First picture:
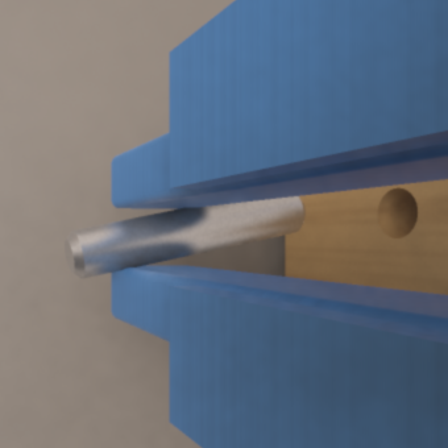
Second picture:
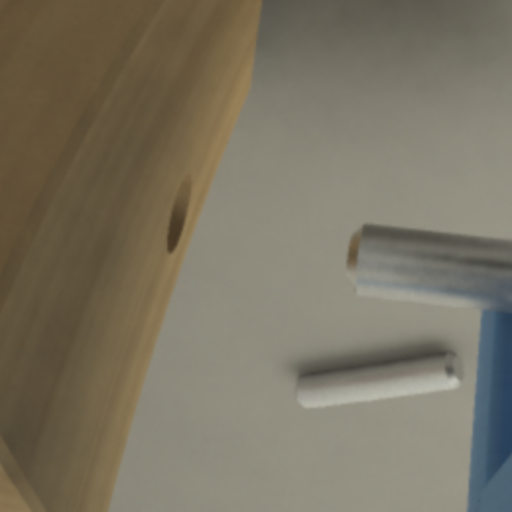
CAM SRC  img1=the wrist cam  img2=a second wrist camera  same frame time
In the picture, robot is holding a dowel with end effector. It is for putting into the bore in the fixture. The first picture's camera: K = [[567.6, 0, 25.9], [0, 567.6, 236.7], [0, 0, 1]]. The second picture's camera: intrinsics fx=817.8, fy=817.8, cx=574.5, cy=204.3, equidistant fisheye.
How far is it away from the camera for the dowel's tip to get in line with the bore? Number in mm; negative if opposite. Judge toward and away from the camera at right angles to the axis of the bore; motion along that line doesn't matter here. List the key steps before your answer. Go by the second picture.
The second picture: tip at [350, 258], bore at [179, 213]
The first picture: tip at [295, 208], bore at [396, 213]
Let g be the gap along the axis, d the offset away from the second picture's camera, and s the offset downward in the second picture
s ≈ 0.2 mm
In the second picture it looks 30.0 mm out along the axis: 0.98 g + 0.19 d = 30.0
In the first picture it looks -1.0 mm across the axis (down is positive): -0.78 d - 0.62 s = -1.0
Solving: g = 30.4 mm, d = 1.1 mm
Answer: -1.1
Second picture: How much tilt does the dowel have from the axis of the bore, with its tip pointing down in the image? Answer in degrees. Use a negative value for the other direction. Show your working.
Tip at [350, 258]
20 mm back along its center line: [466, 271]
If it were straight, that would be at [463, 284]
The difference has a component of 13.4 px up in the image
At about 5.82 px/mm, that's 13.4 / 5.82 = 2.3 mm
Its rear end leans asin(2.3 / 20) = 7° that way, so its tip points down in the image
Answer: 7
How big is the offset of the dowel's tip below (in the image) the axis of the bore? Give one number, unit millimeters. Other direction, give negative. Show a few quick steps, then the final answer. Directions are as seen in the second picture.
Tip at [350, 258], bore at [179, 213]
Gap along the axis ≈ 30.4 mm
Pushed straight in, it lands at [180, 215]
Its miss has a component of 1.4 px down in the image
Scale that way ≈ 5.95 px/mm
Offset = 1.4 / 5.95 = 0.2 mm
Answer: 0.2
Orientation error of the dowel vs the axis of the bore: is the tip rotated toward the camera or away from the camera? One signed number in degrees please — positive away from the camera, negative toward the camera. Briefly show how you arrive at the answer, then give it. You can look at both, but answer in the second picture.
If it were straight, the dowel would be seen about 91° from end-on
It's seen about 82° from end-on
Its rear end leans 91 - 82 = 9° toward the camera, so its tip points away from the camera
Answer: 9
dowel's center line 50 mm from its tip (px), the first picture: [118, 245]
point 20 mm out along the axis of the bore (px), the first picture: [331, 212]
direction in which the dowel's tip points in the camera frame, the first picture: [0.97, -0.20, 0.15]
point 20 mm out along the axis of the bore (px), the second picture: [291, 242]
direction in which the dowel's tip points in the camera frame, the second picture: [-0.99, -0.11, -0.13]
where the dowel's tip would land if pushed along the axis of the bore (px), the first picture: [395, 209]
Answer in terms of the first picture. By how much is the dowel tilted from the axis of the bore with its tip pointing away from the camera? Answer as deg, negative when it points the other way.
1
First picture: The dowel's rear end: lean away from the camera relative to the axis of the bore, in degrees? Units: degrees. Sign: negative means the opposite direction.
-1
